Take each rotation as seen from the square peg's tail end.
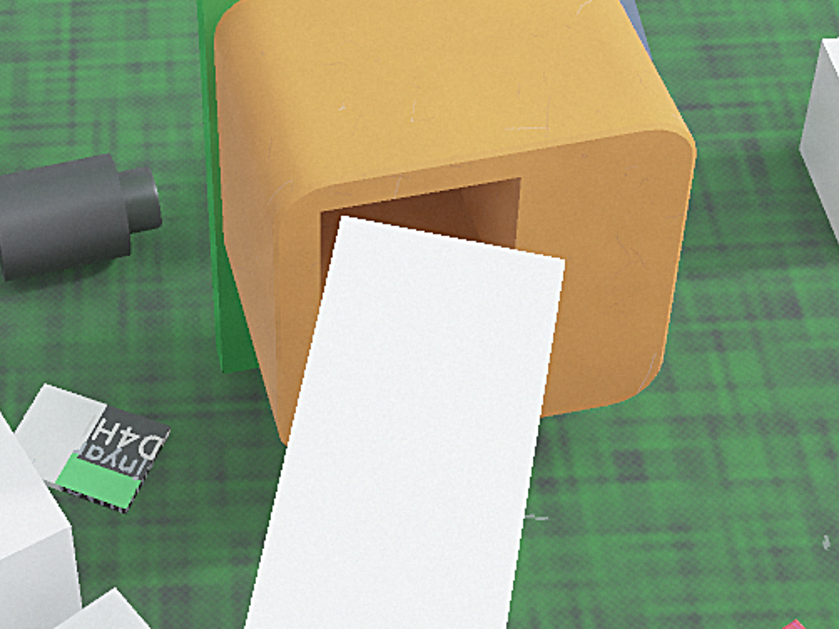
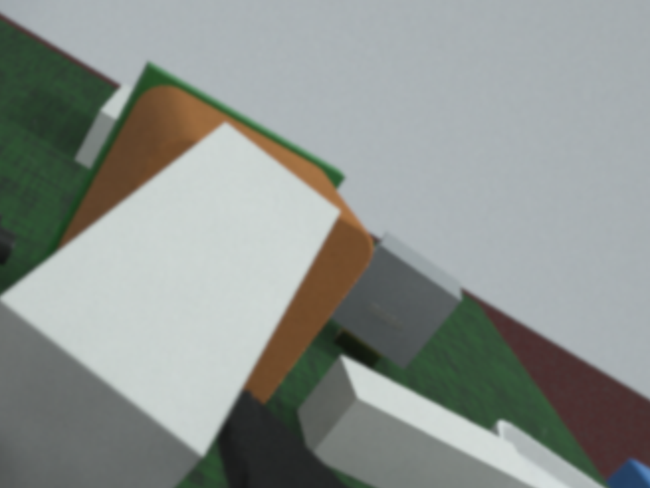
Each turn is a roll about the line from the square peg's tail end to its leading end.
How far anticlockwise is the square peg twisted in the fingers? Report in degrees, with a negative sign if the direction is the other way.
-32
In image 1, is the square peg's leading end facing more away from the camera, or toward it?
away
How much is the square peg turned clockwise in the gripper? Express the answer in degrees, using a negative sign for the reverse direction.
32
